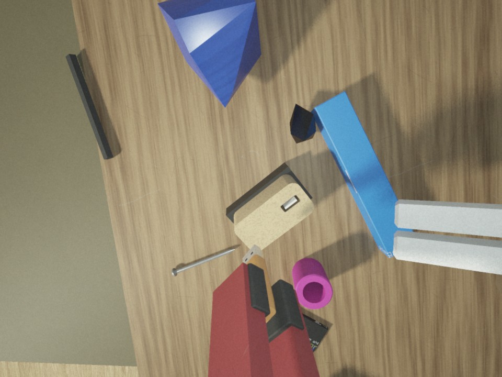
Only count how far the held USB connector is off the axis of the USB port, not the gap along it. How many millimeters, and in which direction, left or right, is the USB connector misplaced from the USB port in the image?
33.1 mm, left

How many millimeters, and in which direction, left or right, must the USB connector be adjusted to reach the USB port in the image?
33.1 mm, right

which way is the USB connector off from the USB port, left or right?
left

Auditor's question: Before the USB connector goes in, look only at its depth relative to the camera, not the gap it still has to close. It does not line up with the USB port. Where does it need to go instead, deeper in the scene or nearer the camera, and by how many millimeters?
Nearer the camera, 11.2 mm

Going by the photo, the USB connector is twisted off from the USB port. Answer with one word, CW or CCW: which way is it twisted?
CCW
